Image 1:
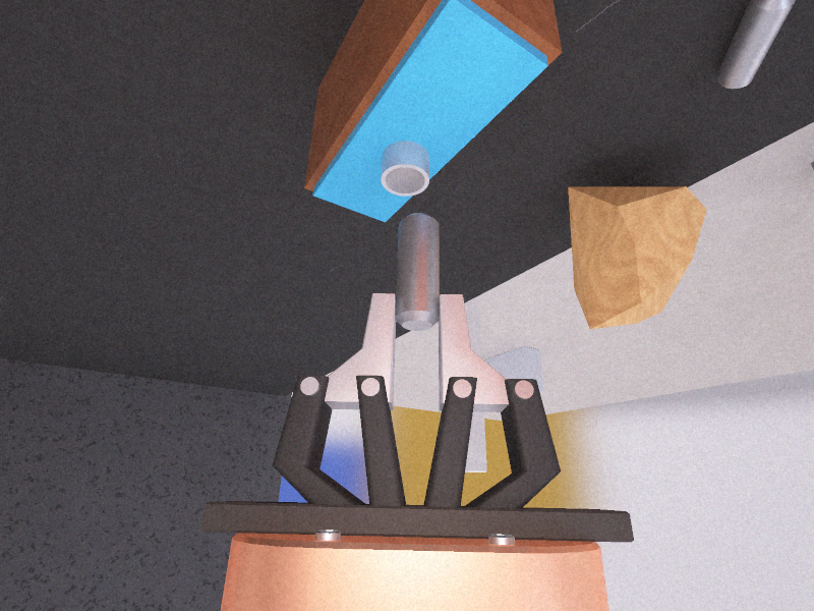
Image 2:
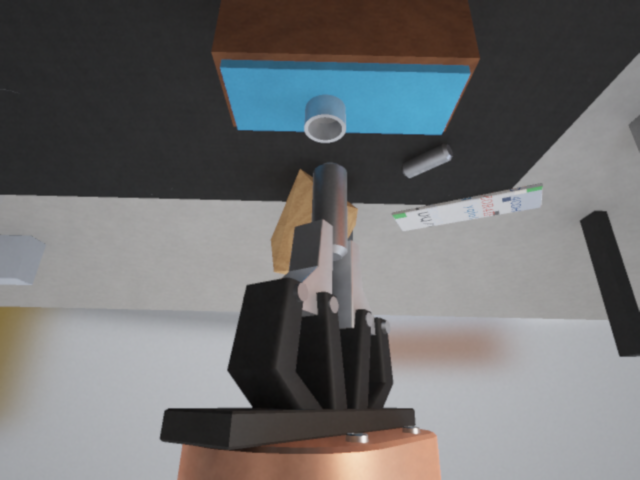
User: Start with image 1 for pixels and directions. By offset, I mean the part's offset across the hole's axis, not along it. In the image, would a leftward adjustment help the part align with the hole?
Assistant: Yes
